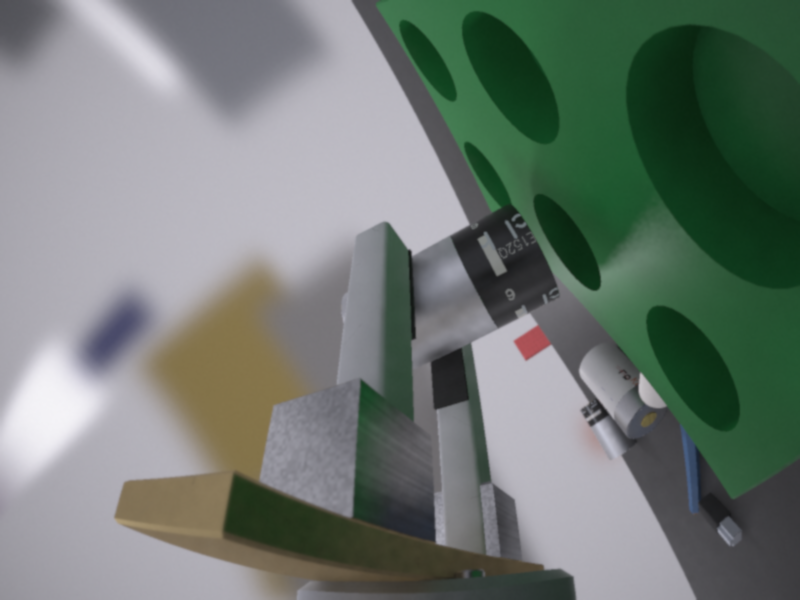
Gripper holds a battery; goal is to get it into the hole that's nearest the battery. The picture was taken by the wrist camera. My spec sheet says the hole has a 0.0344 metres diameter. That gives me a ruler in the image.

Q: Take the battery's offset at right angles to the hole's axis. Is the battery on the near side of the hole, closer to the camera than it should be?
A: No
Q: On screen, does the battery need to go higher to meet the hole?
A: No
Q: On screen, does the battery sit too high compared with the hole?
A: Yes
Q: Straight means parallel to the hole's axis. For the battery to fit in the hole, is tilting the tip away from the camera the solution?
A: Yes
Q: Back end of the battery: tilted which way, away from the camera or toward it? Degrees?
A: Away from the camera, 6.4°
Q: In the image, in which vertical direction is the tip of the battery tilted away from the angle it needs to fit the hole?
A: Down
